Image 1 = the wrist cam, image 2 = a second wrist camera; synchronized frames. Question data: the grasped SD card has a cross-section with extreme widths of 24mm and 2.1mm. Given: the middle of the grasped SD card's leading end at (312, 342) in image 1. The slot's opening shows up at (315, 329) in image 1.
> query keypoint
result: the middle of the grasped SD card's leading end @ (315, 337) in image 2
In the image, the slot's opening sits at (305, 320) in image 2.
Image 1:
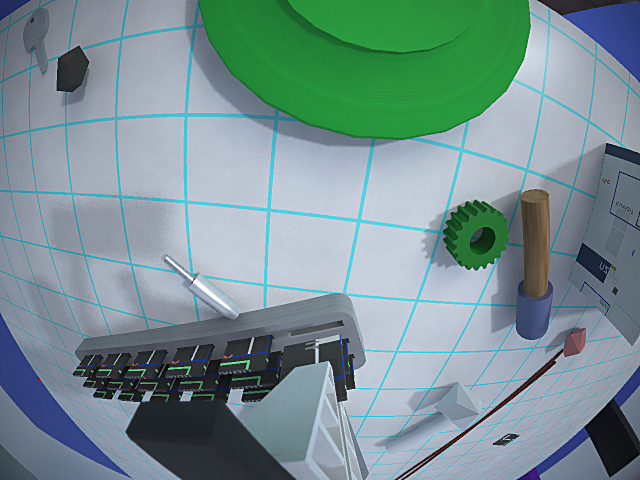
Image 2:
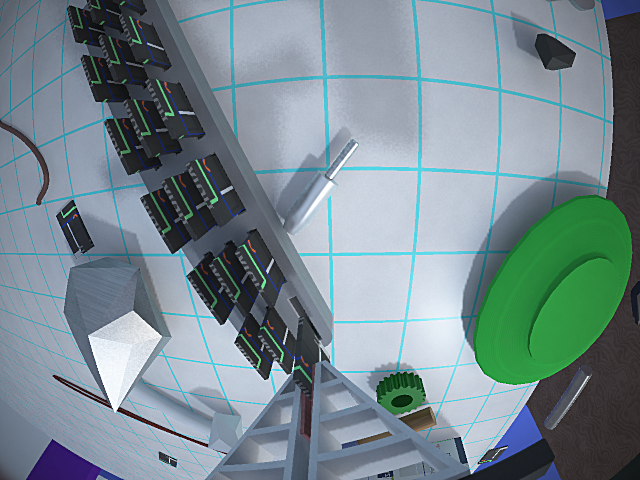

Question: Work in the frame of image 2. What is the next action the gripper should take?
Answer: Swing the grasped SD card's back end 3.9° to the left, pivoting on its leading end. Shift the grasped SD card 5.2 mm to the left and 2.5 mm away from the viewer. Then slide it straight in.
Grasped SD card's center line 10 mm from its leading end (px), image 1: (311, 359)
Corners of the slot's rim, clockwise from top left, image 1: (288, 332), (341, 321), (343, 326), (290, 337)
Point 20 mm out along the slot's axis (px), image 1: (314, 362)
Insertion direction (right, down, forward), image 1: [0.01, -0.45, 0.89]
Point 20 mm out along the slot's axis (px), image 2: (299, 350)
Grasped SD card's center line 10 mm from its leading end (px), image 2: (314, 354)
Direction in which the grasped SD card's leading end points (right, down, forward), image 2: [0.00, -0.39, 0.92]
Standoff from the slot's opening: 13.7 mm
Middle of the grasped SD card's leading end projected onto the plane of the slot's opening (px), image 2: (317, 317)
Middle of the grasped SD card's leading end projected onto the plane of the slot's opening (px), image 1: (313, 320)

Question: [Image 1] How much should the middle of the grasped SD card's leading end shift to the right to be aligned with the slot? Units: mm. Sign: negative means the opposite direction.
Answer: 1.0

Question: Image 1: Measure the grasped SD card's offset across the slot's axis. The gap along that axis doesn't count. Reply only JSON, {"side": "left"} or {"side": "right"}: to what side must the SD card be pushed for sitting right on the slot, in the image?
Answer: {"side": "right"}
